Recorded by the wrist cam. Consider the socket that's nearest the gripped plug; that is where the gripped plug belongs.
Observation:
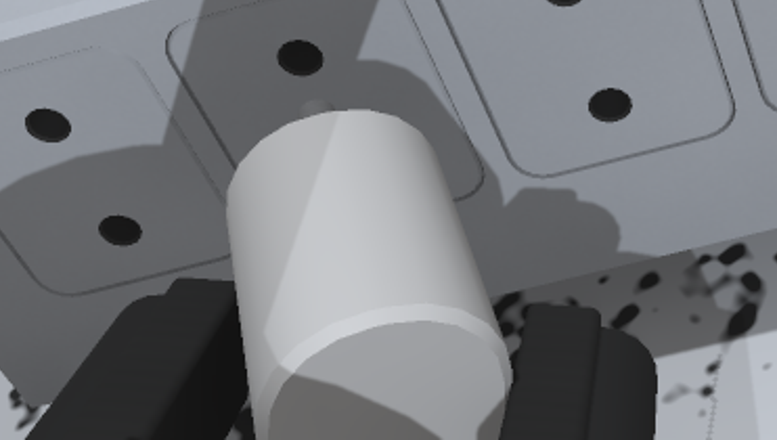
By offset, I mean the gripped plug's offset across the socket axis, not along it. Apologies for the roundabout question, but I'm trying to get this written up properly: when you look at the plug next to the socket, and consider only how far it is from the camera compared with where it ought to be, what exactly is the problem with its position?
It's too far from the camera
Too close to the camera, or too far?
Too far.
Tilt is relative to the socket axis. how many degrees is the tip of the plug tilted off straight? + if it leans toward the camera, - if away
-9°
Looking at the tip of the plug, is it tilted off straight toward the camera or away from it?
Away
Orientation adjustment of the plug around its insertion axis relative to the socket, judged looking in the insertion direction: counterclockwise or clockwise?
counterclockwise
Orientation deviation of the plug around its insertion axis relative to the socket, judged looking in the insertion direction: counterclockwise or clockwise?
clockwise
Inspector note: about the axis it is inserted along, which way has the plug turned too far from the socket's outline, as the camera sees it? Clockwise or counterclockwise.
clockwise
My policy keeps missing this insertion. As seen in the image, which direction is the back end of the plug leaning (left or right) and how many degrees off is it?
Right, 14 degrees
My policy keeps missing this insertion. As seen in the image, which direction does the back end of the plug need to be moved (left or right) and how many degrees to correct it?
Left, 14 degrees
